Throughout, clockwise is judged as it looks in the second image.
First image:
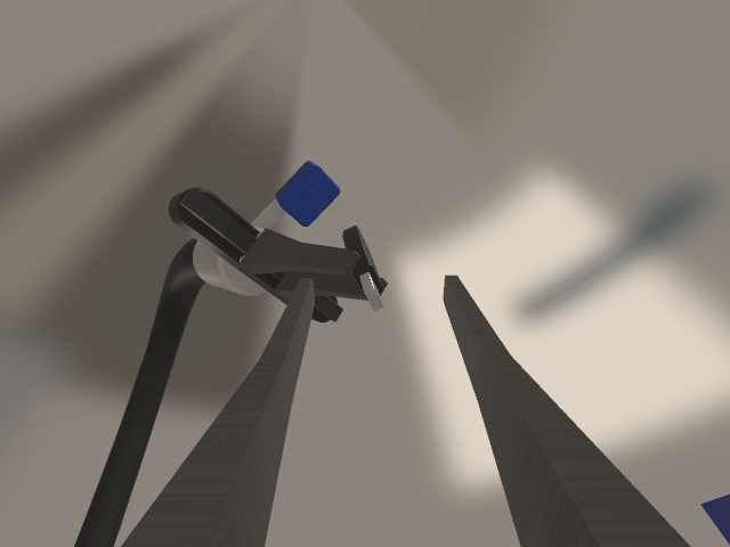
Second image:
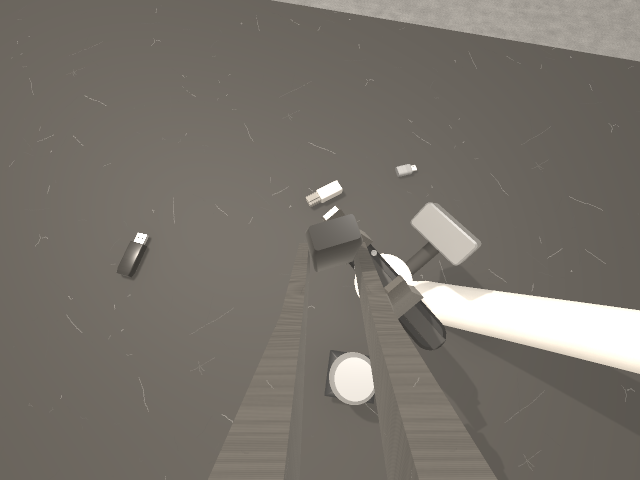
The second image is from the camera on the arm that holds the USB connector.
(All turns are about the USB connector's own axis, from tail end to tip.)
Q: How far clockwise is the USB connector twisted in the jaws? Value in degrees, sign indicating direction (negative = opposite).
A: -16
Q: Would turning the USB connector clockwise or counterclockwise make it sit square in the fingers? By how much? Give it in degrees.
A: clockwise, 16 degrees
